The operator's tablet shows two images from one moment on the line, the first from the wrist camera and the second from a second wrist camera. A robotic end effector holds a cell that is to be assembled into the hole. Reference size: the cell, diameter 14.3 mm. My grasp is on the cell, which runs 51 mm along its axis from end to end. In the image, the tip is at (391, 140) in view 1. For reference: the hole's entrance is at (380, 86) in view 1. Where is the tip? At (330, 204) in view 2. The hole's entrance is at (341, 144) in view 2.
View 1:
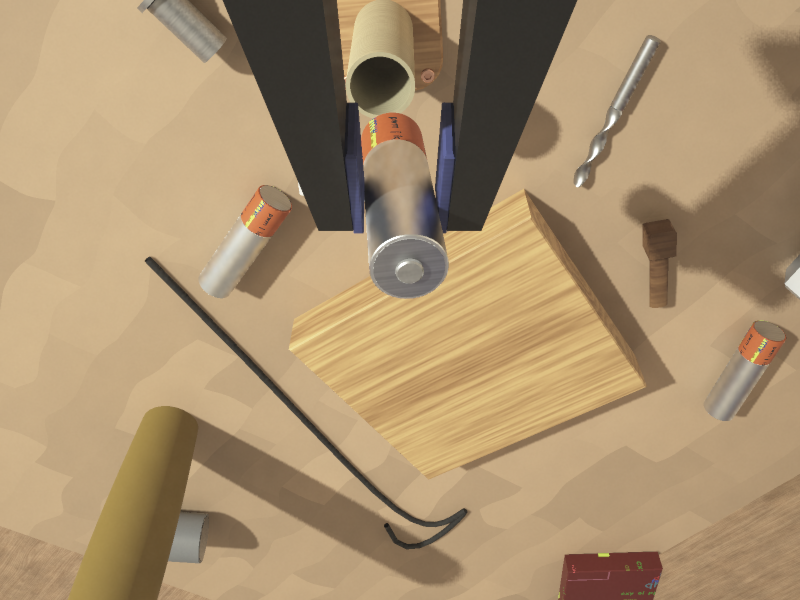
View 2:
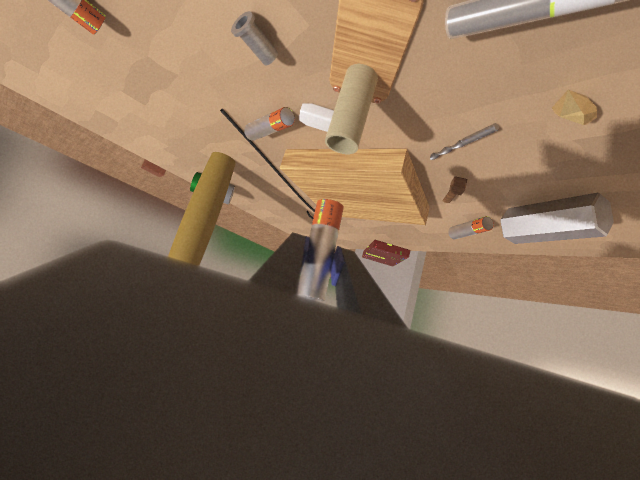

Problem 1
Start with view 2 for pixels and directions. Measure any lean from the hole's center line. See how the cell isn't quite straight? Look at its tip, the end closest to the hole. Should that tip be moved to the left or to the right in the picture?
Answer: Right

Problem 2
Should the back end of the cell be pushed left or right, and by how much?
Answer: Left, 4.1°

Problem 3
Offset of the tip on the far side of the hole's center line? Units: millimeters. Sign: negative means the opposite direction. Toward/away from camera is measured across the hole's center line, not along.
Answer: -1.2

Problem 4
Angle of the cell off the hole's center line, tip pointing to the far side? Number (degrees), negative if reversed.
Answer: -0.7
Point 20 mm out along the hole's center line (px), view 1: (378, 118)
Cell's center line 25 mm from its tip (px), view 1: (399, 196)
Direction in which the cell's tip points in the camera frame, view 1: [-0.07, -0.63, 0.77]
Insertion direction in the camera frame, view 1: [0.00, -0.62, 0.78]
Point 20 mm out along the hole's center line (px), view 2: (331, 176)
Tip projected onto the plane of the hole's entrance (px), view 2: (347, 145)
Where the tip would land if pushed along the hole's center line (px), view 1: (392, 81)
